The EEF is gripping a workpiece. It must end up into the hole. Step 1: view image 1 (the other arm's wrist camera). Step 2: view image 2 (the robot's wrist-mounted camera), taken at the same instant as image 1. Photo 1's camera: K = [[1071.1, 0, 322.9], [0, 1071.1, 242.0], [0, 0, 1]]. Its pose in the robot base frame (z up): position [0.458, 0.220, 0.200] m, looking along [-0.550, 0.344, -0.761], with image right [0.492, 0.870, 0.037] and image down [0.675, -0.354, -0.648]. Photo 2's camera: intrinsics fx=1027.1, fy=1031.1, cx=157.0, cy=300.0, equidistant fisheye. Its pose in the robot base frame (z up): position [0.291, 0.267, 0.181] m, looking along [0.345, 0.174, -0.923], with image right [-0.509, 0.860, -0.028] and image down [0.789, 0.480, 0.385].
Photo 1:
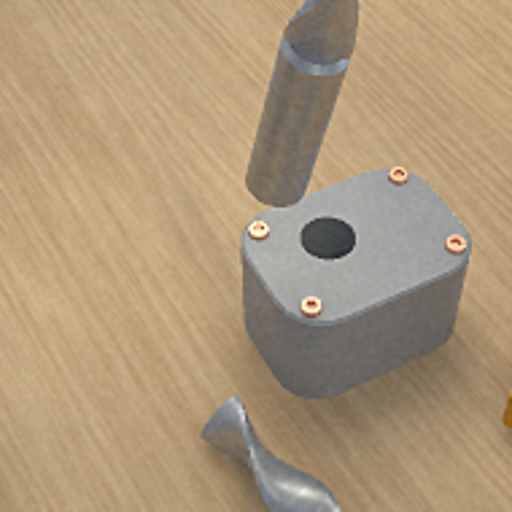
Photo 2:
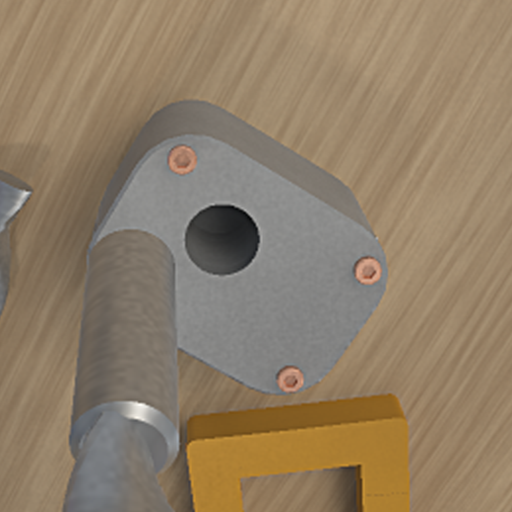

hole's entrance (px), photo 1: (328, 238)
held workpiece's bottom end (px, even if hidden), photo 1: (274, 186)
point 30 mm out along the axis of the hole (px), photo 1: (334, 135)
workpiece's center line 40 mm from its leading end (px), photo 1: (321, 31)
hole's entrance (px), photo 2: (222, 240)
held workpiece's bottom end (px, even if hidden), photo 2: (131, 262)
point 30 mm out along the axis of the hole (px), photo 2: (229, 316)
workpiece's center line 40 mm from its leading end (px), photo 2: (123, 469)
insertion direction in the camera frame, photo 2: [0.03, -0.38, 0.92]
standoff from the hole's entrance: 24.7 mm
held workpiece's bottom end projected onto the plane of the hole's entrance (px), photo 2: (139, 207)
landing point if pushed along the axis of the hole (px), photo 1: (274, 268)
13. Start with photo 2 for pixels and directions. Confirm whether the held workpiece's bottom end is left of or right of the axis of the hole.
left
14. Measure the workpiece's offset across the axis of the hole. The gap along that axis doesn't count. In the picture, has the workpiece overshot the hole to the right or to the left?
It has overshot to the left.
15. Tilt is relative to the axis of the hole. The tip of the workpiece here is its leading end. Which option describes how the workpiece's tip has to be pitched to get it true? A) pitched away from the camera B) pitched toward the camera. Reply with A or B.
A
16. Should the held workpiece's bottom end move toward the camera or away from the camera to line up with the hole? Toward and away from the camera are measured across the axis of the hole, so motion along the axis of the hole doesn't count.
away
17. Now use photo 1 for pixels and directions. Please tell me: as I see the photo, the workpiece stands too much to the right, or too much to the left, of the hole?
Too much to the left
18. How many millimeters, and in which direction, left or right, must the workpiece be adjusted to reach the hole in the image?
11.0 mm, right
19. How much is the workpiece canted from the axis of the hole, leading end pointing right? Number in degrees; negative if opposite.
-11
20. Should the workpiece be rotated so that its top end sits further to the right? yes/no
no
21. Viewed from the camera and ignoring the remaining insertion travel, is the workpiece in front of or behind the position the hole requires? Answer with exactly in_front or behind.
in_front
